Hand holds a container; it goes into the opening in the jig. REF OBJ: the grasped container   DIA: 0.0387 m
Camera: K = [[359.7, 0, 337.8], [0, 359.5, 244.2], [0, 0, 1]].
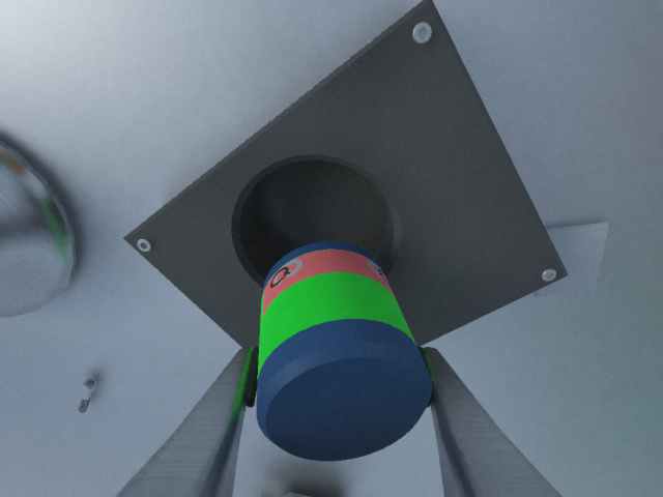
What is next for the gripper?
Swing the container's back end 10° to the left, pivoting on its leading end. Shift the container 5 mm to the left and 15 mm toward the viewer. Then push it straight in.

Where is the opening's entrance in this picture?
(316, 239)

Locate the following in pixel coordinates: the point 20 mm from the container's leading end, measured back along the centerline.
(333, 337)

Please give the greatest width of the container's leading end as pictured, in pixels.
110

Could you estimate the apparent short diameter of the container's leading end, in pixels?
86

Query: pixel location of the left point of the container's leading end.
(268, 290)

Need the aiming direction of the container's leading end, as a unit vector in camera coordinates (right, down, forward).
[-0.15, -0.50, 0.85]

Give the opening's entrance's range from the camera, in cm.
11.2 cm

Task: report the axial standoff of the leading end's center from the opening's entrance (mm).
6

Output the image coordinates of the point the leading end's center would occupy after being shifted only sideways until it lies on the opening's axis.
(314, 247)
